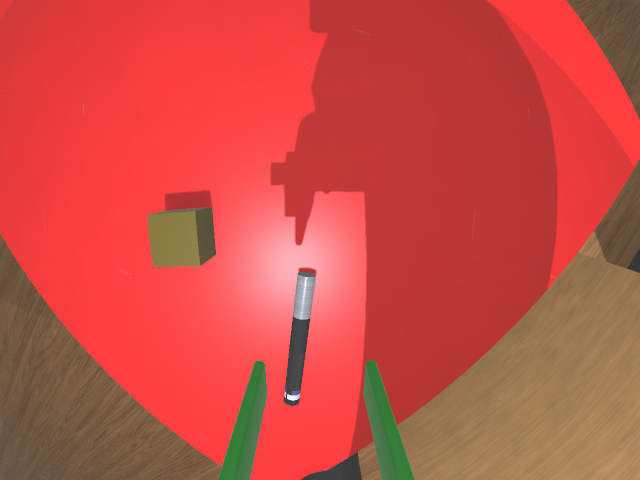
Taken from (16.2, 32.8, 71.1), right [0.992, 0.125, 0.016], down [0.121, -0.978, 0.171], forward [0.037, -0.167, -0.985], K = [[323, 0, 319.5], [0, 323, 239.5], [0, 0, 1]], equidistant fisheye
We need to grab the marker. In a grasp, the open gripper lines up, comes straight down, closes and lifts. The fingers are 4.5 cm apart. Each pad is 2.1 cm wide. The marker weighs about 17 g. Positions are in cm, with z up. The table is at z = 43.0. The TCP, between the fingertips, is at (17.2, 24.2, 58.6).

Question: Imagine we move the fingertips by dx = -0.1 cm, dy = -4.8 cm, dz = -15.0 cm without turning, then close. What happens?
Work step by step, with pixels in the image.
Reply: Open fingertips: (283, 330) and (331, 330)
Their height above the table: 0.5 cm
Way in: clear.
The fingers overlap it by 1.1 cm from their tips.
Width at the pads: 1.8 cm
Once gripped, the pads press on it head-on.
Weight: about 17 g
Center of mass: (298, 344), 1.3 cm horizontally from the middle of where it's gripped
The pads can hold that.
Answer: It's held firmly, and lifts cleanly.

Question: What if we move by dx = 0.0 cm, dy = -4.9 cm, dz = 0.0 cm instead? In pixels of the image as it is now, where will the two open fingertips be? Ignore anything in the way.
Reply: (262, 448) and (346, 449)

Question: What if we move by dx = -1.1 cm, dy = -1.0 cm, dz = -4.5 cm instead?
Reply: (257, 347) and (333, 348)

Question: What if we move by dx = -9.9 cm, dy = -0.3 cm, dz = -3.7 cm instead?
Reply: (121, 317) and (184, 322)

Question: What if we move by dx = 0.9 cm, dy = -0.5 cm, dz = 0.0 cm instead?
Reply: (284, 390) and (380, 388)

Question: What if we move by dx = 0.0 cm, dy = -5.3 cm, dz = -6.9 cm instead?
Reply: (275, 384) and (337, 385)

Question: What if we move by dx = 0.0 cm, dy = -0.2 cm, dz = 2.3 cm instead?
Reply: (259, 414) and (370, 414)

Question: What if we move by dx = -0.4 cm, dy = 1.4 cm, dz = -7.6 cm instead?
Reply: (278, 295) and (346, 295)

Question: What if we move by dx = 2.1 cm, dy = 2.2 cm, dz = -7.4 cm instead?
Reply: (316, 290) and (384, 289)
